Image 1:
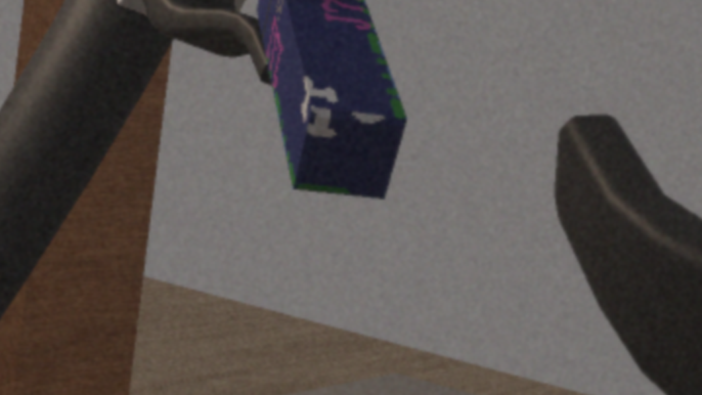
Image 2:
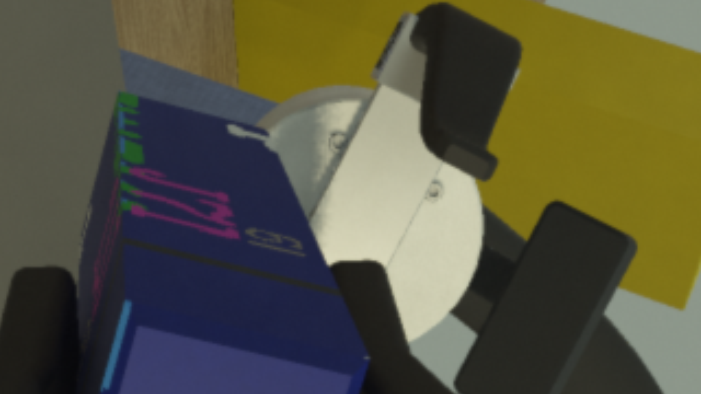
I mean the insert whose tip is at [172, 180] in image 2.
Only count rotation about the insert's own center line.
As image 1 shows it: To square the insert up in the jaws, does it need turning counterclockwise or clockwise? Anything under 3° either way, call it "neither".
clockwise
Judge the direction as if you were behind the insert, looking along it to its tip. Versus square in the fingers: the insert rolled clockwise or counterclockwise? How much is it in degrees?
clockwise, 16.4°
